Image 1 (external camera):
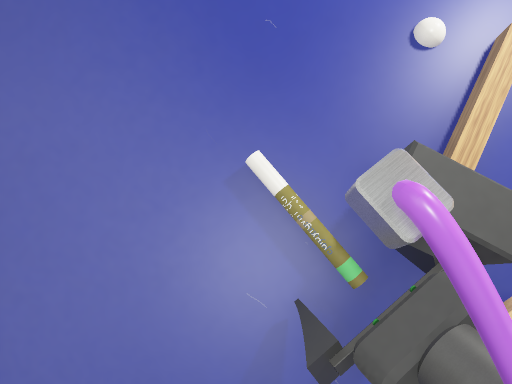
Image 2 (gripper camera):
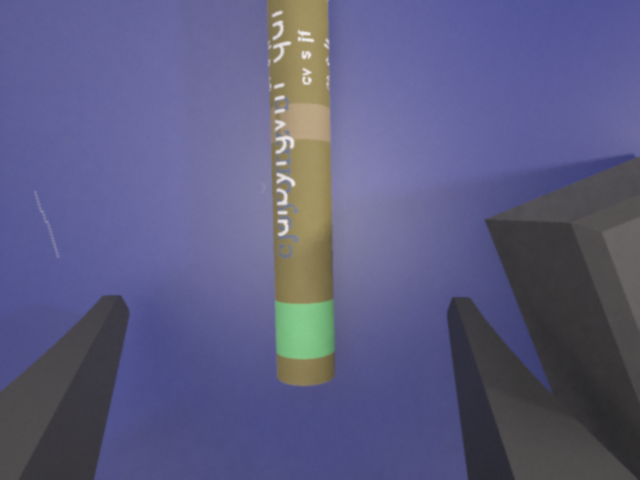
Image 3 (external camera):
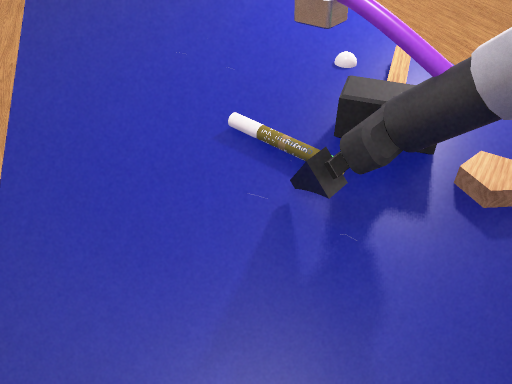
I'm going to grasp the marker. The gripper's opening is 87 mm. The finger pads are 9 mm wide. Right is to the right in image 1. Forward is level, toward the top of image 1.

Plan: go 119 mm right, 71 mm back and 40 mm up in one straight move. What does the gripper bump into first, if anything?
Nothing
